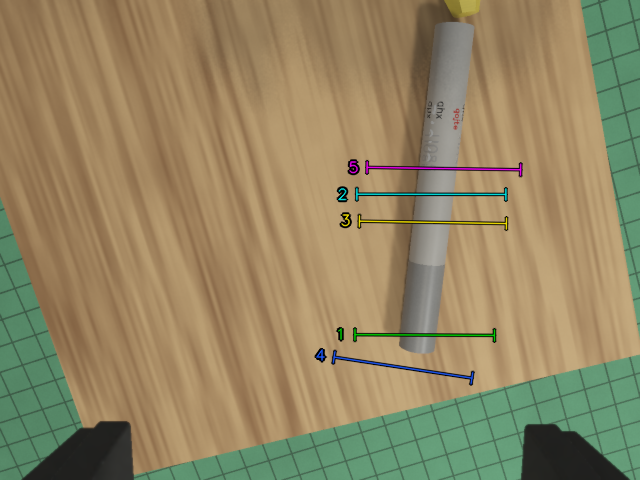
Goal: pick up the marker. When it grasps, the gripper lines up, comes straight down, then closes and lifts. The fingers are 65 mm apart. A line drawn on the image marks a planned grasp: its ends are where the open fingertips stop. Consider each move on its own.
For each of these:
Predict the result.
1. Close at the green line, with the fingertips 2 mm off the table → It's held firmly, and lifts cleanly.
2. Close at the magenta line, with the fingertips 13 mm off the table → It slips out of the fingers as they lift.
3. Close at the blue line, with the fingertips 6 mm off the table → The fingers miss it, and close on air.
